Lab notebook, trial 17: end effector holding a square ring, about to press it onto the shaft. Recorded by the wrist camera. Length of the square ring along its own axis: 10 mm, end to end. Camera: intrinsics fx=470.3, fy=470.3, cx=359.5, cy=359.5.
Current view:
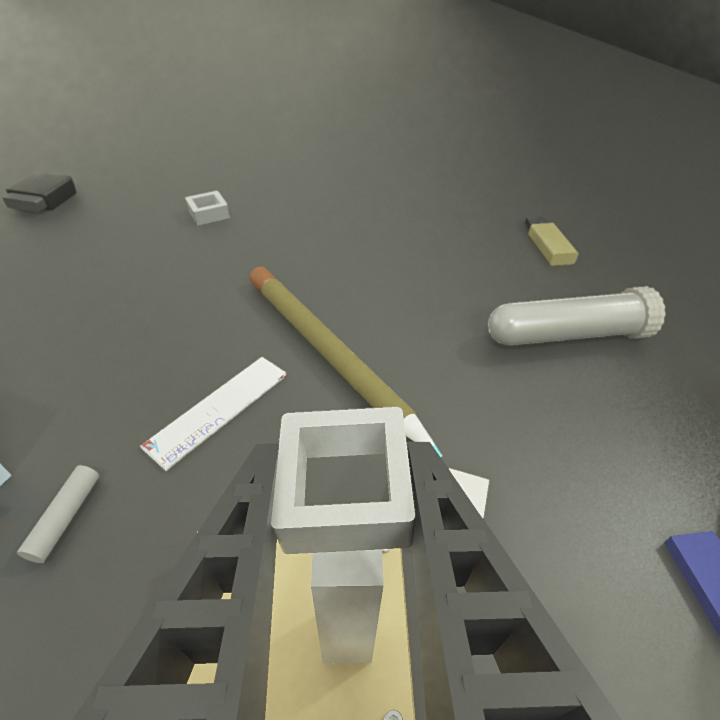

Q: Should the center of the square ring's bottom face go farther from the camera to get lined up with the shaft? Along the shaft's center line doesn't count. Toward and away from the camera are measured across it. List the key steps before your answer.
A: Lower end at (346, 491), shaft at (347, 549)
Gap along the axis ≈ 9.5 mm
Pushed straight on, it lands at (346, 515)
Its miss has a component of 34.1 px farther from the camera
Scale that way ≈ 5.03 px/mm
Offset = 34.1 / 5.03 = 6.8 mm
Final answer: no
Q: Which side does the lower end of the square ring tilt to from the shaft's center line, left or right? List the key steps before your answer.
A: Lower end at (346, 491)
10 mm back along its center line: (342, 461)
If it were straight, that would be at (346, 461)
The difference has a component of 4.2 px left
At about 5.95 px/mm, that's 4.2 / 5.95 = 0.7 mm
Its top leans asin(0.7 / 10) = 4° that way, so its lower end points right
Final answer: right
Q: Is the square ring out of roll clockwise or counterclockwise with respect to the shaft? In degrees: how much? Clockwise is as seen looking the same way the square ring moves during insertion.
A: 1 degree counterclockwise
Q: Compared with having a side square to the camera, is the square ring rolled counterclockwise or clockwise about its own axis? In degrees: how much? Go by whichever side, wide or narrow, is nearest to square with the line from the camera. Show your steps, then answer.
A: Across its lower end, its midline runs from (286, 494) to (407, 488)
Square to the camera, that would run from (286, 501) to (405, 482)
So it's rolled about 7° clockwise
Final answer: 7 degrees clockwise
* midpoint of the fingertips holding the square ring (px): (343, 451)
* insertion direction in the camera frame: [-0.02, 0.70, 0.71]
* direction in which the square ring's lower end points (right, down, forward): [0.05, 0.70, 0.71]
